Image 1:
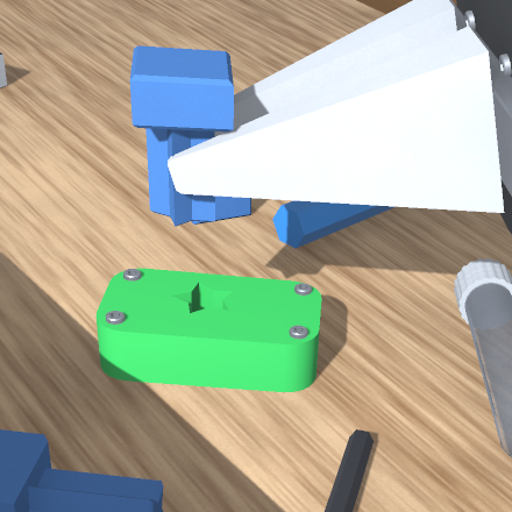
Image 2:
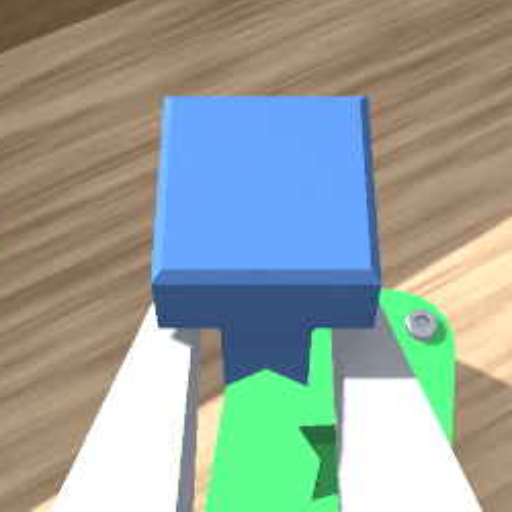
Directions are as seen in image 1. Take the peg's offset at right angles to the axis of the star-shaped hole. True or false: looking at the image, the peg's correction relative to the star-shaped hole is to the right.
True
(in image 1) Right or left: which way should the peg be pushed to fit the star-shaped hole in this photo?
It should be pushed to the right.
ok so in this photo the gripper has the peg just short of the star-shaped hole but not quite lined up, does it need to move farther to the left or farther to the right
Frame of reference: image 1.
farther to the right
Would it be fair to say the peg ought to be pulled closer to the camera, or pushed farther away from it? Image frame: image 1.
pushed
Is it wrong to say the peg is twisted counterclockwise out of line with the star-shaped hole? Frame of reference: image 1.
No
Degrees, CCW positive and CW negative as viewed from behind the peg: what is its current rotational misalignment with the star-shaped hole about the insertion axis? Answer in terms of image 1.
9°
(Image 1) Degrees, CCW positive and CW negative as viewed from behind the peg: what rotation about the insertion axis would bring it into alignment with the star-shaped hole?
-9°
